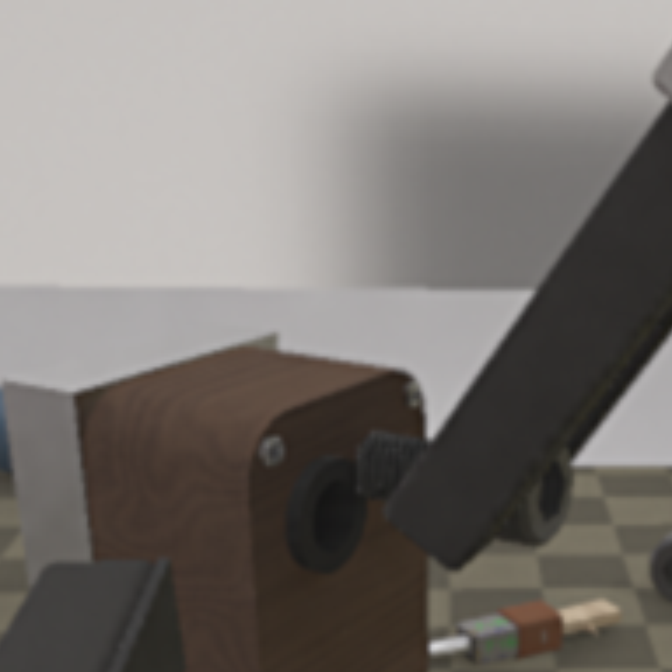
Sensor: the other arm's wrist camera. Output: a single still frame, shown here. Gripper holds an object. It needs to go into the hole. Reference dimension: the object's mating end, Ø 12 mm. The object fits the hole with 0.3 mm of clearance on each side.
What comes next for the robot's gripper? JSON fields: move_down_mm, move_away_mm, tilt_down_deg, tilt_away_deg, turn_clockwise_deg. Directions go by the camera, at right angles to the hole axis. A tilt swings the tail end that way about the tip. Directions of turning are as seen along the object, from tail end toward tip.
{"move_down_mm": 9.7, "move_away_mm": -6.3, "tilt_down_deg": 2, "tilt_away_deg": 0, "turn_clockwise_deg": 0}
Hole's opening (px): (334, 516)
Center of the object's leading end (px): (372, 465)
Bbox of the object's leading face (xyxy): [353, 431, 390, 498]
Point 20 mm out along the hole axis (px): (437, 537)
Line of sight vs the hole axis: 56°
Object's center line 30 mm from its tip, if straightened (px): (528, 494)
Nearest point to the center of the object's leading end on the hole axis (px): (341, 517)
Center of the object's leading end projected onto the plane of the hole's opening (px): (365, 464)
